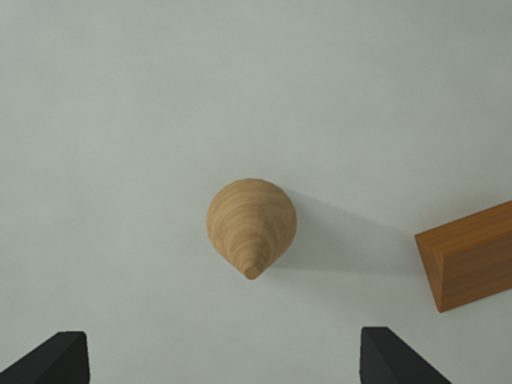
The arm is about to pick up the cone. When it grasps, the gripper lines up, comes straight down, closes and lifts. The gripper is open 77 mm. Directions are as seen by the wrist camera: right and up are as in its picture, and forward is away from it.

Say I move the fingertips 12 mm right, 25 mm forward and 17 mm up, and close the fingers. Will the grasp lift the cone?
No

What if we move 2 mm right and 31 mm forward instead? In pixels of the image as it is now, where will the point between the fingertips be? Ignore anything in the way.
[238, 317]

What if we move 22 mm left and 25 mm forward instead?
[167, 323]

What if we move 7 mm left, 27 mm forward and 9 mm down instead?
[211, 346]
